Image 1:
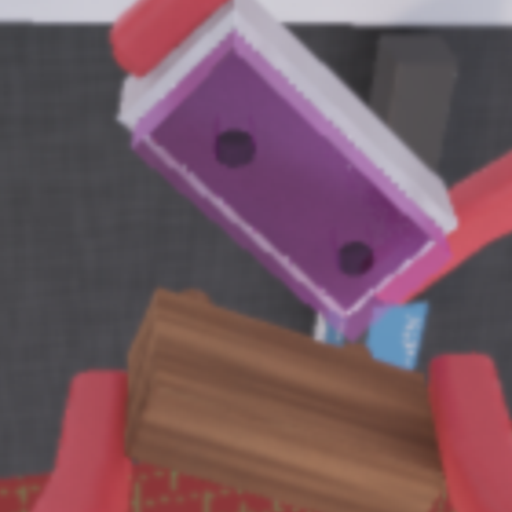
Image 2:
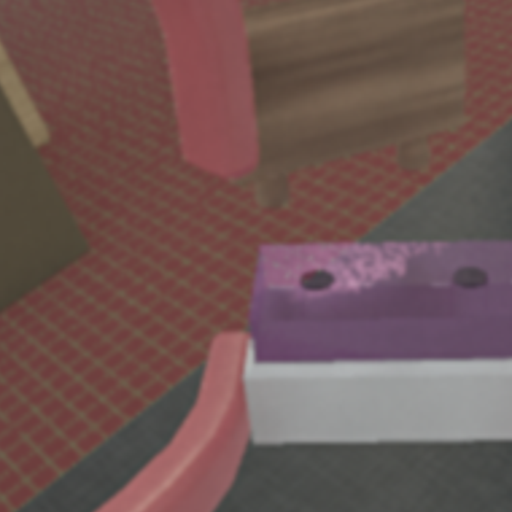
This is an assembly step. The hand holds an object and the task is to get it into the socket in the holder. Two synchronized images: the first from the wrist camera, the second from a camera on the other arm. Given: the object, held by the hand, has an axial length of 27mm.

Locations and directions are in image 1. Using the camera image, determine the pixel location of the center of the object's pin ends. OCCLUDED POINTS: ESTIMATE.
x=273, y=330
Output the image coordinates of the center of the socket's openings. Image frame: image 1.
x=296, y=205
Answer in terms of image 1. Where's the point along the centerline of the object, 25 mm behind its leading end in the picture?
x=288, y=454
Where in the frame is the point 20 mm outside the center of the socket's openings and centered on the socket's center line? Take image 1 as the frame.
x=305, y=283
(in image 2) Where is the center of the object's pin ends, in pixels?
x=344, y=182
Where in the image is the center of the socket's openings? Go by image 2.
x=393, y=278
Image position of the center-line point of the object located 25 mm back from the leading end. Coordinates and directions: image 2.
x=329, y=21
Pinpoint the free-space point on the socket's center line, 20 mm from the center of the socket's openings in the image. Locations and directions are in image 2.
x=391, y=158
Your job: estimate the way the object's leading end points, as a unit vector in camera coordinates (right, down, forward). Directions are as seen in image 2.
[0.06, 0.78, 0.62]
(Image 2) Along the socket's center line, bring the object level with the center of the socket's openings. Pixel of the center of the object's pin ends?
x=347, y=234
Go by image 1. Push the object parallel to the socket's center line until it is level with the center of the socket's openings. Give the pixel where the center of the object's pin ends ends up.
x=270, y=293
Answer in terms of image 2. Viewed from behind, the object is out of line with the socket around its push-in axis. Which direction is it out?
Counterclockwise
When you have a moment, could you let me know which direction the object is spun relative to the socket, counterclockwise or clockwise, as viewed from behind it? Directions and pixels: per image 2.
Counterclockwise
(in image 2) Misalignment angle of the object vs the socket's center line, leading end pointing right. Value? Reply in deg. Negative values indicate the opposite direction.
2
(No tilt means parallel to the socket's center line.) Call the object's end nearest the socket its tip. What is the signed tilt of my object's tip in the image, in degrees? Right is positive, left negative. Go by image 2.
2°
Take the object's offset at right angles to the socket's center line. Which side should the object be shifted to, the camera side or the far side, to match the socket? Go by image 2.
The camera side, 11.6 mm.
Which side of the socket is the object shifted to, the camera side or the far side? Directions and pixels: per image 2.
The far side, 11.6 mm.
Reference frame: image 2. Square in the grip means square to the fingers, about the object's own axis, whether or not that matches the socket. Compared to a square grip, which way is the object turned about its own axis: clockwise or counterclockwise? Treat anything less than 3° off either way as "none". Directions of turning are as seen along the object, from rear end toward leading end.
clockwise
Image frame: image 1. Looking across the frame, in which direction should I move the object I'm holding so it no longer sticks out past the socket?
To the right.
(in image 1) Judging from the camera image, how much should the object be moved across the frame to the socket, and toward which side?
4.4 mm toward the right
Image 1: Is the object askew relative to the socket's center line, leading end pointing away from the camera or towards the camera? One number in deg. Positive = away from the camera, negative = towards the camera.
-2
